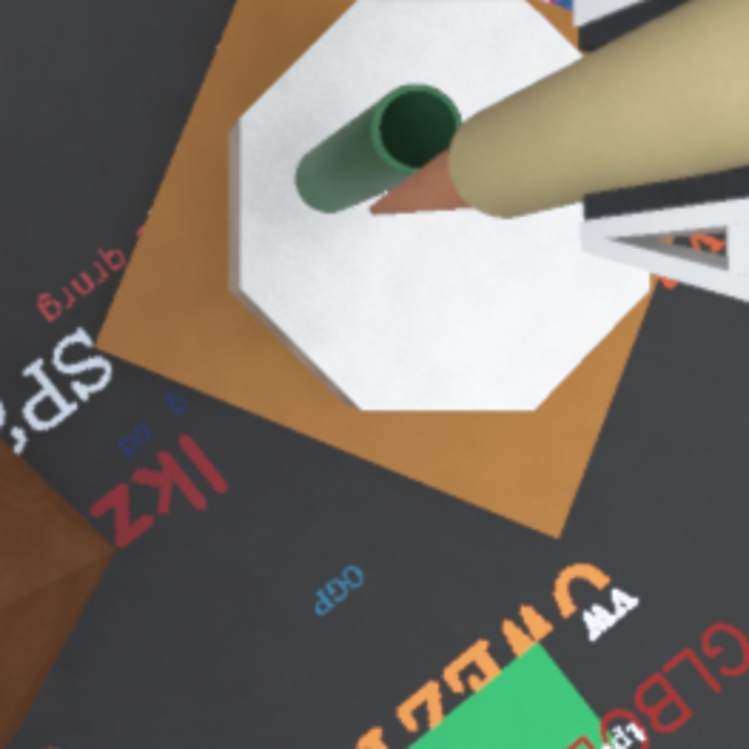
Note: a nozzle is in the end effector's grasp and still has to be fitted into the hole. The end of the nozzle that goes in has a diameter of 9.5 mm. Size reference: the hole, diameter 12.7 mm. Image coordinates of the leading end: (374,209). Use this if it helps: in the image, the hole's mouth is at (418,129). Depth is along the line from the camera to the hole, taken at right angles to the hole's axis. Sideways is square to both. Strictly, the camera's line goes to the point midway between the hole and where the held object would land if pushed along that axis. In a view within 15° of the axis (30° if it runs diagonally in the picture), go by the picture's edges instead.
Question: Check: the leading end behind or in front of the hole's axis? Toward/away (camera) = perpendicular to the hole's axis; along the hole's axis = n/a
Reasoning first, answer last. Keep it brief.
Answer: Leading end at (374,209), hole at (418,129)
Gap along the axis ≈ 6.7 mm
Pushed straight in, it lands at (363,213)
Its miss has a component of 85.5 px toward the viewer
Scale that way ≈ 6.08 px/mm
Offset = 85.5 / 6.08 = 14.1 mm
=> In front
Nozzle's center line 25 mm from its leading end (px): (425,191)
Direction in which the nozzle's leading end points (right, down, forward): [-0.04, 0.05, 1.00]
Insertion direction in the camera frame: [-0.04, 0.05, 1.00]
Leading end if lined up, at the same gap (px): (431,121)
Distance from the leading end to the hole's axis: 16.5 mm
